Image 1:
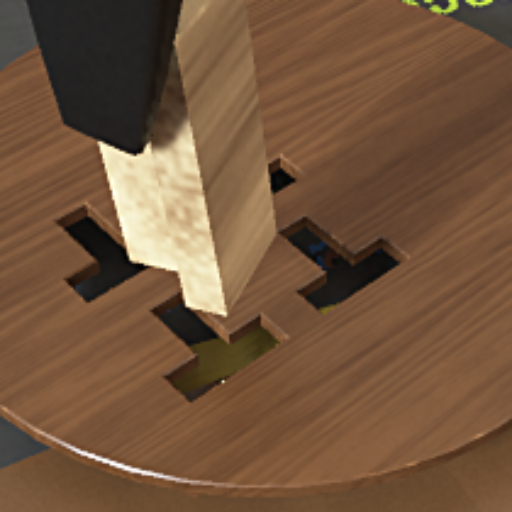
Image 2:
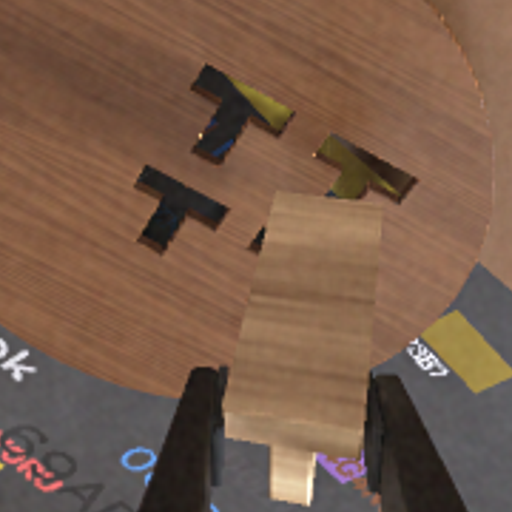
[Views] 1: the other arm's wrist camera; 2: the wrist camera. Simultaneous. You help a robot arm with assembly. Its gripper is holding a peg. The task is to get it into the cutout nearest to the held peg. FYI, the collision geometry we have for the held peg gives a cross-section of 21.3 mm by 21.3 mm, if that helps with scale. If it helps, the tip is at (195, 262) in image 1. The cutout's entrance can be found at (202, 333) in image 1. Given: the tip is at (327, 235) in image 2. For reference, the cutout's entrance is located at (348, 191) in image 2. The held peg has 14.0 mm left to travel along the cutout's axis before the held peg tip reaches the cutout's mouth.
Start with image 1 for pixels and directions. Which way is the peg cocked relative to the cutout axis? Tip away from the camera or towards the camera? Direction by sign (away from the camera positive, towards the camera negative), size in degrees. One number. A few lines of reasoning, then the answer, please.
If it were straight, the peg would be seen about 44° from end-on
It's seen about 49° from end-on
Its tail end leans 49 - 44 = 5° away from the camera, so its tip points towards the camera
Answer: -5
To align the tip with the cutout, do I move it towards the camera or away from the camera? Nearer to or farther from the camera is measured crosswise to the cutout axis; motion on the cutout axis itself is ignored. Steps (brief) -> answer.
Image 1: tip at (195, 262), cutout at (202, 333)
Image 2: tip at (327, 235), cutout at (348, 191)
Let g be the gap along the axis, d the offset away from image 1's camera, and s the offset to the right in image 1
s ≈ 0.6 mm
In image 1 it looks 12.0 mm out along the axis: 0.65 g + 0.76 d = 12.0
In image 2 it looks -3.6 mm across the axis (right is positive): -0.86 d - 0.51 s = -3.6
Solving: g = 14.0 mm, d = 3.8 mm
Answer: towards
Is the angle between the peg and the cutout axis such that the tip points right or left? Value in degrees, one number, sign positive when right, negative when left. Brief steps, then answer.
Tip at (195, 262)
30 mm back along its center line: (164, 115)
If it were straight, that would be at (176, 124)
The difference has a component of 10.2 px left
At about 6.72 px/mm, that's 10.2 / 6.72 = 1.5 mm
Its tail end leans asin(1.5 / 30) = 3° that way, so its tip points right
Answer: +3
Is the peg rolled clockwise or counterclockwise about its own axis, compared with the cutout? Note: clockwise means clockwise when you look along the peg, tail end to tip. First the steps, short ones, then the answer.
Across its tip, its midline runs from (142, 251) to (250, 275)
Matched to the cutout, that would run from (160, 235) to (232, 292)
So it's rolled about 28° counterclockwise
Answer: counterclockwise
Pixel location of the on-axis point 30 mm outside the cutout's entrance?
(184, 210)
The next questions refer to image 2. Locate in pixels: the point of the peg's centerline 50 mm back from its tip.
(290, 460)
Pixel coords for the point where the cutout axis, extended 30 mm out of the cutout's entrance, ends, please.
(341, 286)
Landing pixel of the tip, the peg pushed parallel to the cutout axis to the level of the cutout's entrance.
(331, 194)
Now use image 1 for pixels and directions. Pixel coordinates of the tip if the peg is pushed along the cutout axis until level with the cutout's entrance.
(203, 316)
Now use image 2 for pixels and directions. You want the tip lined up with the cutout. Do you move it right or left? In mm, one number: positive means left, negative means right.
-3.6
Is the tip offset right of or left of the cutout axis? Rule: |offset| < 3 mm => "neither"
left
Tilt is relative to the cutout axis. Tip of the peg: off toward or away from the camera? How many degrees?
Toward, 5°
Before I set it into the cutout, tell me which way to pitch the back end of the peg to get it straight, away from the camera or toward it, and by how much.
Toward the camera by 5°
